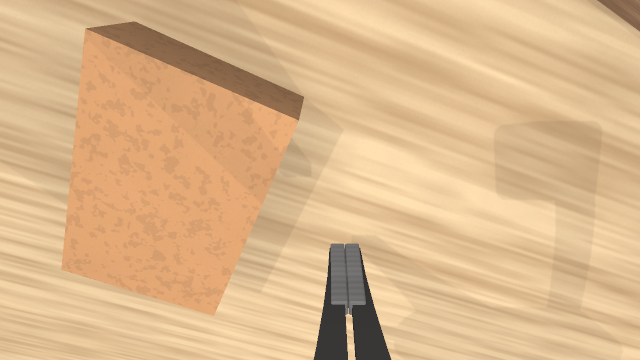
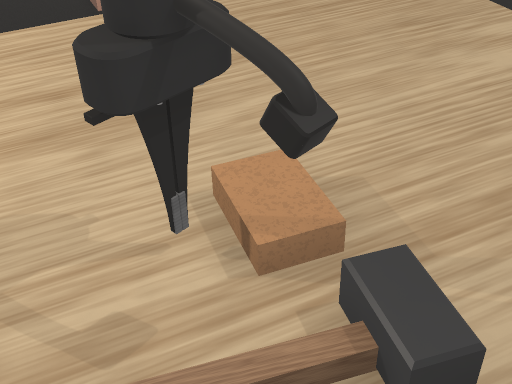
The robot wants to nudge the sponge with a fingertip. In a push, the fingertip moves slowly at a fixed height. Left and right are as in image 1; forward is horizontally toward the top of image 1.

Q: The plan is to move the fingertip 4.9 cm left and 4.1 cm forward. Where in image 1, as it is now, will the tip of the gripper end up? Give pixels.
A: (226, 167)

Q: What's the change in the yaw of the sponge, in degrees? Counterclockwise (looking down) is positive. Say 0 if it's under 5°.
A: 19

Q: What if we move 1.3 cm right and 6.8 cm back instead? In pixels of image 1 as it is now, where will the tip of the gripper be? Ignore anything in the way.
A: (364, 346)

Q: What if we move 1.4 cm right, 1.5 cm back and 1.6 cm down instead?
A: (368, 251)
